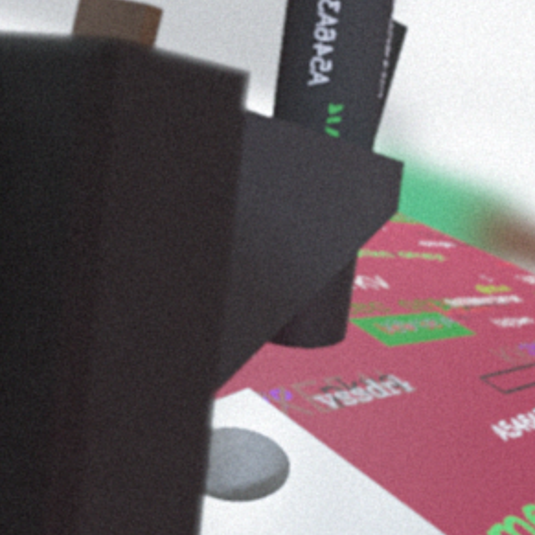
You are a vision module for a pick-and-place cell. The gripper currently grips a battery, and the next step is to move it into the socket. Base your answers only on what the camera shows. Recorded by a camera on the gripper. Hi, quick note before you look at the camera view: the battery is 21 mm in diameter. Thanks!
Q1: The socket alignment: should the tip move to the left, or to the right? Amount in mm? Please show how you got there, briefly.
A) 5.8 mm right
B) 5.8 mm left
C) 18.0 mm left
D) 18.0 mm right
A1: Tip at [295, 330], socket at [235, 461]
Gap along the axis ≈ 28.9 mm
Pushed straight in, it lands at [266, 453]
Its miss has a component of 27.8 px to the right
Scale that way ≈ 4.8 px/mm
Offset = 27.8 / 4.8 = 5.8 mm
Answer: B
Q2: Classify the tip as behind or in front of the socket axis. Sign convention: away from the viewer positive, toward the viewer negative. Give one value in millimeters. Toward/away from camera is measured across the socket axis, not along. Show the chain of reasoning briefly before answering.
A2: Tip at [295, 330], socket at [235, 461]
Gap along the axis ≈ 28.9 mm
Pushed straight in, it lands at [266, 453]
Its miss has a component of 13.5 px away from the viewer
Scale that way ≈ 3.18 px/mm
Offset = 13.5 / 3.18 = 4.2 mm
Answer: +4.2
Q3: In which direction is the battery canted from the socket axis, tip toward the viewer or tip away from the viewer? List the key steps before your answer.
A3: If it were straight, the battery would be seen about 64° from end-on
It's seen about 70° from end-on
Its tail end leans 70 - 64 = 6° away from the viewer, so its tip points toward the viewer
Answer: toward
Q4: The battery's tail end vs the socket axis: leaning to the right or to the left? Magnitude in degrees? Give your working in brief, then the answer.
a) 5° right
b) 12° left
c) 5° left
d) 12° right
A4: Tip at [295, 330]
50 mm back along its center line: [329, 86]
If it were straight, that would be at [353, 90]
The difference has a component of 23.7 px to the left
At about 5.19 px/mm, that's 23.7 / 5.19 = 4.6 mm
Its tail end leans asin(4.6 / 50) = 5° that way, so its tip points to the right
Answer: c
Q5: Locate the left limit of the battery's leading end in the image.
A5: [244, 324]
